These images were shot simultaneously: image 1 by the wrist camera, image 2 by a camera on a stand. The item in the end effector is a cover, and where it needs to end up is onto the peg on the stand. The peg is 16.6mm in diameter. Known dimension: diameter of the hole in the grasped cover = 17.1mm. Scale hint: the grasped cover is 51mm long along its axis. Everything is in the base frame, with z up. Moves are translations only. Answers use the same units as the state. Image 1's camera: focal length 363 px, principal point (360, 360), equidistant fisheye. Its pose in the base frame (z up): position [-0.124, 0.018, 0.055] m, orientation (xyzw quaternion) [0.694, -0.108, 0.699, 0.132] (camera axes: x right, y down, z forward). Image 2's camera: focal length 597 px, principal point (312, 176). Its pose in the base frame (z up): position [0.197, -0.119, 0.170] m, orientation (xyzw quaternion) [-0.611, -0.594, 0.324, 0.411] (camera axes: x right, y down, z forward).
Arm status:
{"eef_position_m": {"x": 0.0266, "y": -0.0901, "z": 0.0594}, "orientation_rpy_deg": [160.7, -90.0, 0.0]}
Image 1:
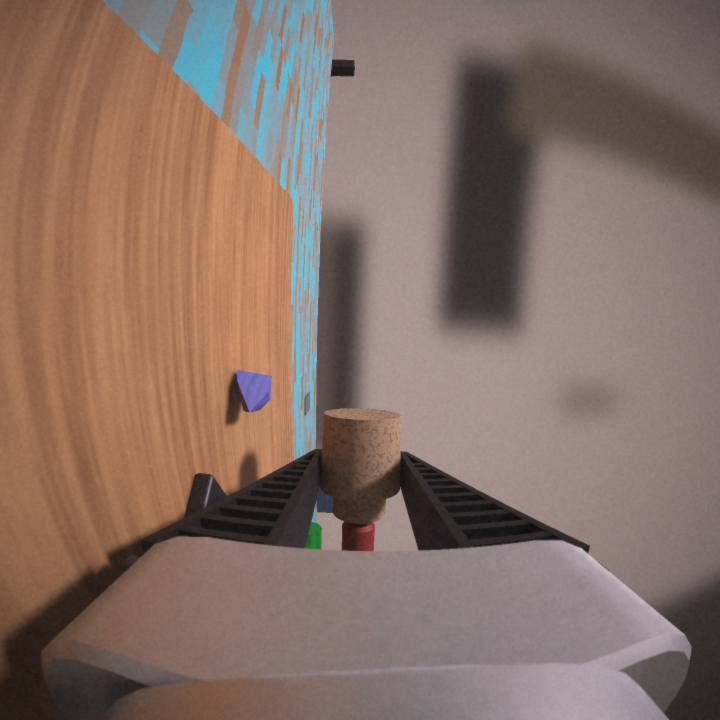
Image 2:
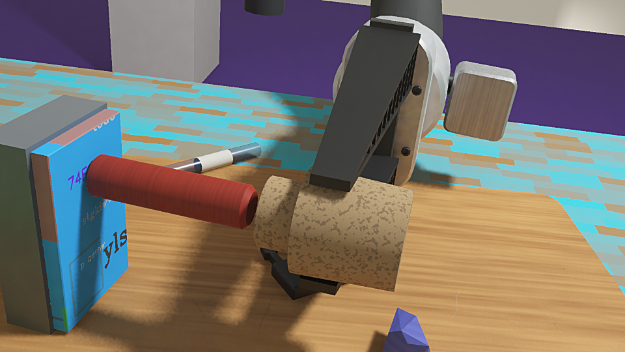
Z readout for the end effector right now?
0.0594 m
